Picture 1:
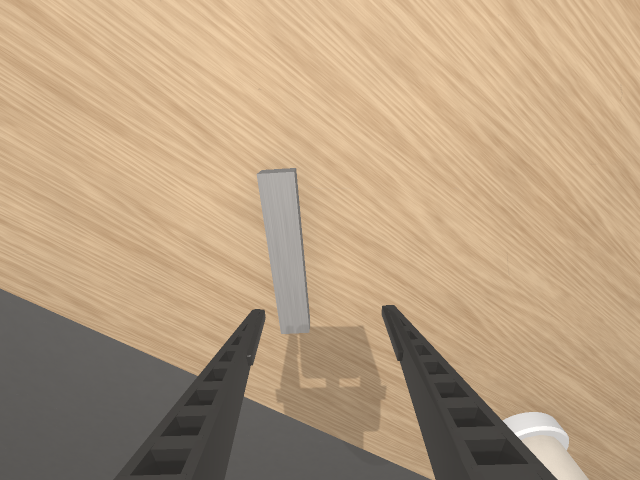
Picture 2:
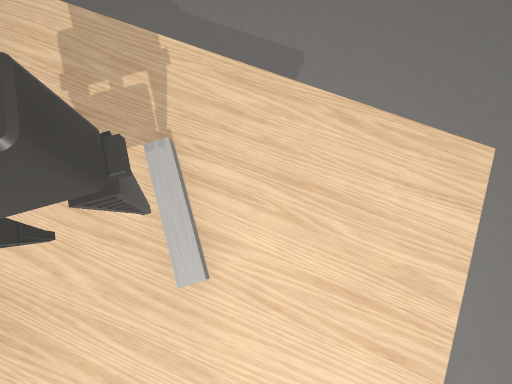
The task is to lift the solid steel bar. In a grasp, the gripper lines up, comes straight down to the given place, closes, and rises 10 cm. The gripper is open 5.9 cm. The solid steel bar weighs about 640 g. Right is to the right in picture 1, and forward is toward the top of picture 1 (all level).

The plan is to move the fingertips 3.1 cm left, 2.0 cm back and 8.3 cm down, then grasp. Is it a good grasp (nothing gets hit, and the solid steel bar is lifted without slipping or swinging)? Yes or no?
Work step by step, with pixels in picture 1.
Open fingertips: (247, 267) and (318, 265)
Their height above the table: 2.4 cm
Way in: clear.
Between the pads: nothing. They close 0.4 cm short of it.
Answer: No

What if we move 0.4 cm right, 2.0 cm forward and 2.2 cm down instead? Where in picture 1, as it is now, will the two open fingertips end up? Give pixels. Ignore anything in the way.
(276, 258) and (382, 255)

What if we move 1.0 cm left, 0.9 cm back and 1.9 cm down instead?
(255, 304) and (355, 300)
